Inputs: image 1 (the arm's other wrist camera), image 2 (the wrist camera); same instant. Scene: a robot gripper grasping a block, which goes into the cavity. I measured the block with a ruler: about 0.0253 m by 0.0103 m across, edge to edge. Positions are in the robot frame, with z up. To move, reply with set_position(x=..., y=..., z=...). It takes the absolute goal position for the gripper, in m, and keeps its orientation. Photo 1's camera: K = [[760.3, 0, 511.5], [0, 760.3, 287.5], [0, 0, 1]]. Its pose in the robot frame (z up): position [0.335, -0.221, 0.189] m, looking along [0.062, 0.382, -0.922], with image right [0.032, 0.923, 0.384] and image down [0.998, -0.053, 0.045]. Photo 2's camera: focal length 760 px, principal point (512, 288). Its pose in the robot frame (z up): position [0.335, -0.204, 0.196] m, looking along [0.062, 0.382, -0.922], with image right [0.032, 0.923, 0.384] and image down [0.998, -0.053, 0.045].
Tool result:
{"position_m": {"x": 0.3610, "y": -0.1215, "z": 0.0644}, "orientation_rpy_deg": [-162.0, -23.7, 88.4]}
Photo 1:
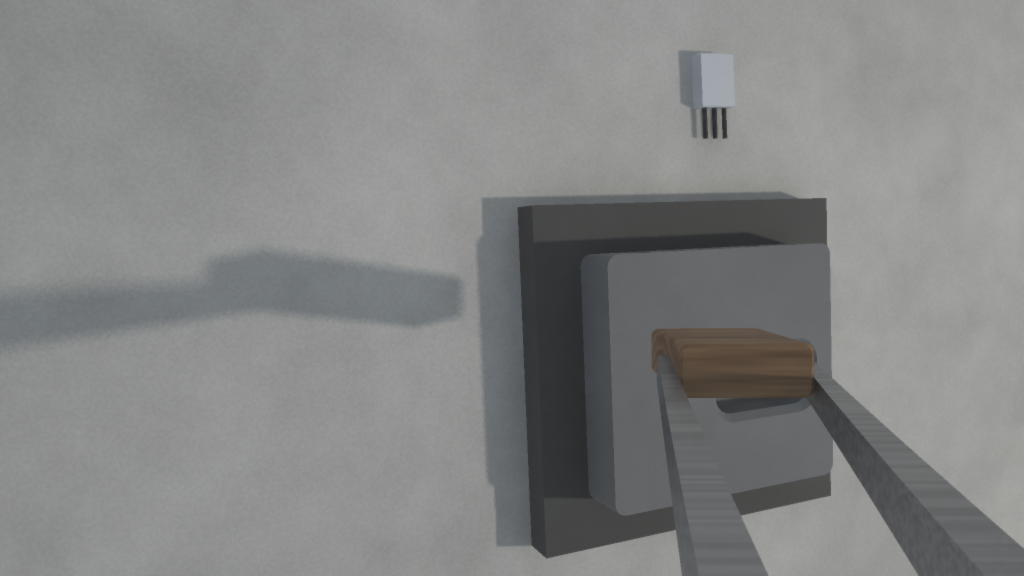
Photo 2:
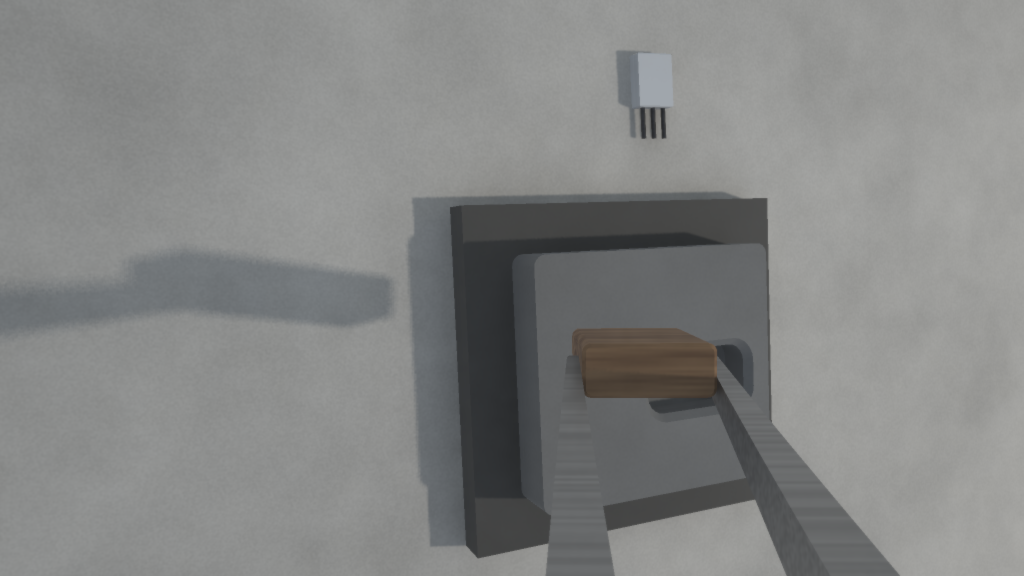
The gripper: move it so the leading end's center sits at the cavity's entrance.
set_position(x=0.3748, y=-0.0852, z=0.0429)

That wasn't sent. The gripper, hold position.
set_position(x=0.3610, y=-0.1215, z=0.0644)
